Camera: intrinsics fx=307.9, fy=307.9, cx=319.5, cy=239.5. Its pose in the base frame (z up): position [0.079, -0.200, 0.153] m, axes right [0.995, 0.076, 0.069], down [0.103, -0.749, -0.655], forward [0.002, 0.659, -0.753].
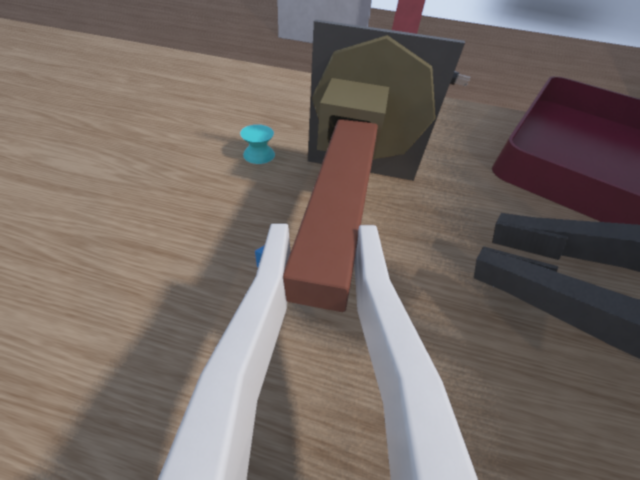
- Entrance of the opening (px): x=348, y=132
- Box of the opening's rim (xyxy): [326, 114, 372, 150]
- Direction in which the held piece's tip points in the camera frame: [0.21, -0.73, 0.65]
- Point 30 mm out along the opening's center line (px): x=340, y=160
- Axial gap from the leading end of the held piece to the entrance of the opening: 0.2 mm
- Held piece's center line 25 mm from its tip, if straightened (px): x=350, y=157
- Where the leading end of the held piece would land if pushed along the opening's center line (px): x=356, y=134
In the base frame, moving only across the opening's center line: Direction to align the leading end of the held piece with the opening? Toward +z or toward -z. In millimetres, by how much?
0.3 mm +z
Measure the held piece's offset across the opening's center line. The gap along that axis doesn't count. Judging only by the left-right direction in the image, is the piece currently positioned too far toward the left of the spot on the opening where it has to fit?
No
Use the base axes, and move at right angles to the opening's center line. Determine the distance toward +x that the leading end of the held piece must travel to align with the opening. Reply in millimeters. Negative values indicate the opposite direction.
-4.7
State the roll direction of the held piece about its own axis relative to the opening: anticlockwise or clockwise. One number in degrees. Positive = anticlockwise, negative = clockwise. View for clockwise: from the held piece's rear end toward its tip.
+4
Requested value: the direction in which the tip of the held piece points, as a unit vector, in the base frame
[0.13, 0.99, 0.00]
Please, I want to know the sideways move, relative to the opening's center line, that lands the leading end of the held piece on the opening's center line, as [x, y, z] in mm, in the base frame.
[-4.7, 0.6, 0.3]
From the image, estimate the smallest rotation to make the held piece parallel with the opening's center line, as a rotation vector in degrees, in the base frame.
[0, 0, 0]
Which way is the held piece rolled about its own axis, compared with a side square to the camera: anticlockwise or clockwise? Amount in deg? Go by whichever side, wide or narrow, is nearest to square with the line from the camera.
8 degrees anticlockwise
